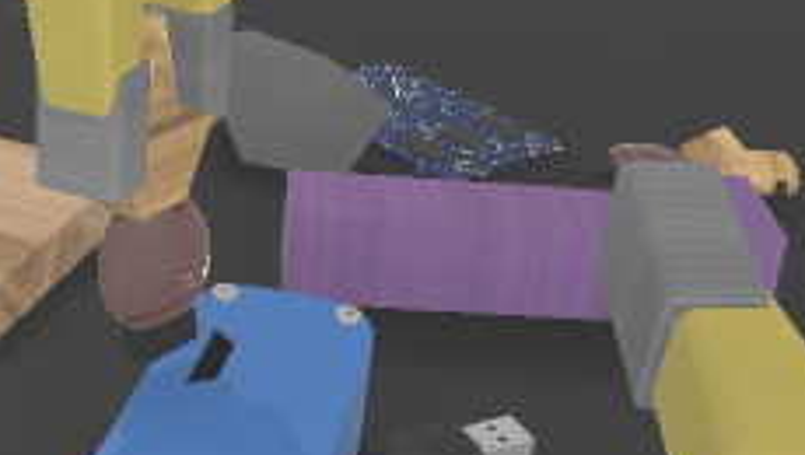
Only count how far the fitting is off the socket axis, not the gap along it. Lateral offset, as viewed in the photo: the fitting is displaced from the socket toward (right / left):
Left
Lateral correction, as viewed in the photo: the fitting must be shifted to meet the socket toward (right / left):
Right
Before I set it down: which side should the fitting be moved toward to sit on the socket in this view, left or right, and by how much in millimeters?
Right, 7.4 millimeters
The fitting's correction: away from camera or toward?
Away from the camera.
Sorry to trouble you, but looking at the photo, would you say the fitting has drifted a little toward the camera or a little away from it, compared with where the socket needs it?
toward
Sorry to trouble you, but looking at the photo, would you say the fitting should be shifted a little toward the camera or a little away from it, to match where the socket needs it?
away
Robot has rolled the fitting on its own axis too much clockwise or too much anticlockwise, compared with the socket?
clockwise
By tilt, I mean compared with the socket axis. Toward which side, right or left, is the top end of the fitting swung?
left
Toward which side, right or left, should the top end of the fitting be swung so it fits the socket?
right
